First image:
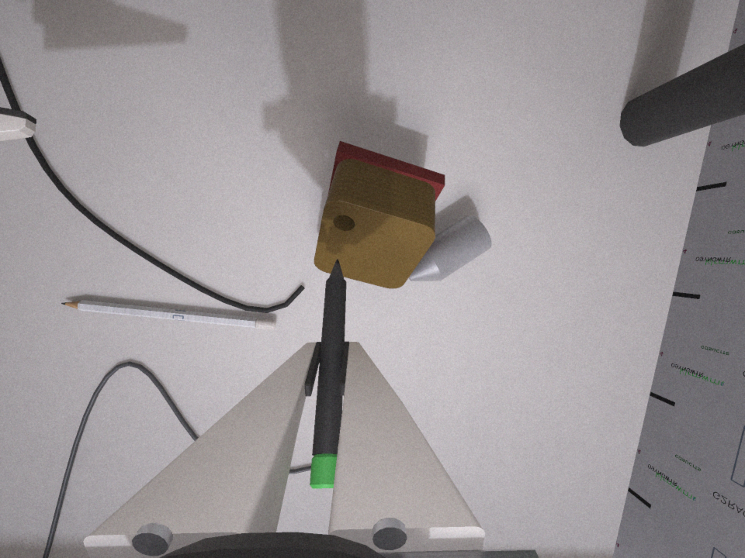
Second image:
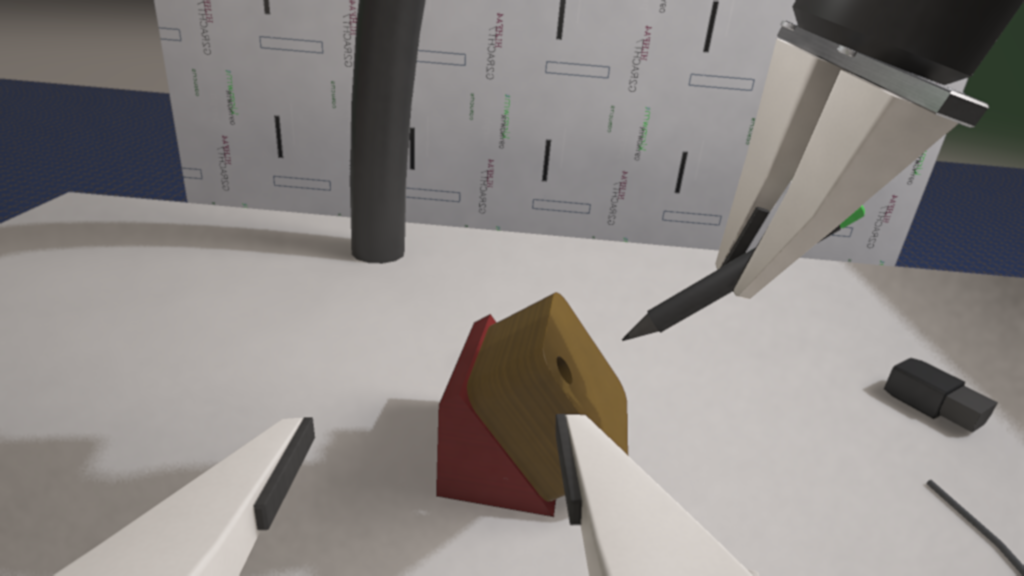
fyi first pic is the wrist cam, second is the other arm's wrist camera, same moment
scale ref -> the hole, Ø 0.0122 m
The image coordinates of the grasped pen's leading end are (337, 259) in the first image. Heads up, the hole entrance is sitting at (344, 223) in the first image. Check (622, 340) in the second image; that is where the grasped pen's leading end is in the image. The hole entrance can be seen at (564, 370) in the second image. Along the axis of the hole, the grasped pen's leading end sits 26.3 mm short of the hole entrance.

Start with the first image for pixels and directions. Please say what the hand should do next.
Swing the grasped pen's rear end 8° left, pivoting on its leading end. Shift the grasped pen 1.2 mm left. Then guide it straight in.
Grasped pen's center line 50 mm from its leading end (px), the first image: (332, 354)
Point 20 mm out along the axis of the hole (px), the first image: (337, 250)
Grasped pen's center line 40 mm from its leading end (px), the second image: (715, 286)
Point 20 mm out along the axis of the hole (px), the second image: (608, 349)
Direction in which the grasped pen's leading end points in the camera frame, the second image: [-0.82, 0.52, 0.24]
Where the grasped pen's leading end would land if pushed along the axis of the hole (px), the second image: (563, 367)
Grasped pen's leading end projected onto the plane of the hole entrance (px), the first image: (346, 222)
